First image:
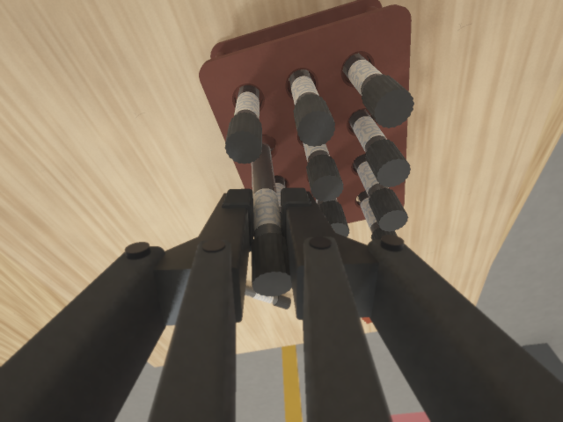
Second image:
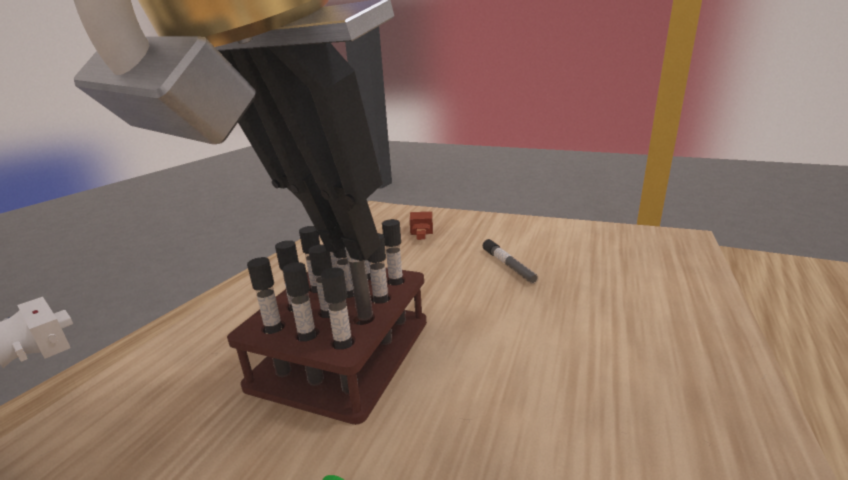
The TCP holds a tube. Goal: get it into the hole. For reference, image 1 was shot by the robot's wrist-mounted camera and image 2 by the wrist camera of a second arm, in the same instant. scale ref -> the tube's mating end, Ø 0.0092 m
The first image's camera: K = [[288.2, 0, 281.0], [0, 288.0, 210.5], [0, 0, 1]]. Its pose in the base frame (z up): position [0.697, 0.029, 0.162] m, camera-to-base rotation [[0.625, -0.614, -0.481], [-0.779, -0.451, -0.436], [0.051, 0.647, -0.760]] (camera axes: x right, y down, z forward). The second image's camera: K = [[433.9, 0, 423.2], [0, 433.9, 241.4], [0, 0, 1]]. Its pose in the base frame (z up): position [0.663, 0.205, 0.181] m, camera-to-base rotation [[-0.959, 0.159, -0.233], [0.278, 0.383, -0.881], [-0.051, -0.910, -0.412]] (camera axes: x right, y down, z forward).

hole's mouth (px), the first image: (263, 147)
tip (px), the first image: (260, 149)
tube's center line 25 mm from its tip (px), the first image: (263, 180)
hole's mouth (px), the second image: (363, 318)
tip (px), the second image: (365, 316)
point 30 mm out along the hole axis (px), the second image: (357, 272)
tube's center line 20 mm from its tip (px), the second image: (360, 286)
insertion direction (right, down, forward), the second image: [0.05, 0.91, 0.41]
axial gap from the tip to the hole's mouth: 1.4 mm
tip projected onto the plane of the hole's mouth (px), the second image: (365, 318)
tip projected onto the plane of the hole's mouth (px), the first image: (260, 148)

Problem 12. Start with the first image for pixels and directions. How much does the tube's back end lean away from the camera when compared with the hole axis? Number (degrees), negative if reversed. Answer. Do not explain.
0

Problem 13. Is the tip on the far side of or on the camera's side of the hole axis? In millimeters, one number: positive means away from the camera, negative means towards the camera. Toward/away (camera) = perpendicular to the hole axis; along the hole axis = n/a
0.3

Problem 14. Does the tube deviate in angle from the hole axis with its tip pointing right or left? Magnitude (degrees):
left, 3°
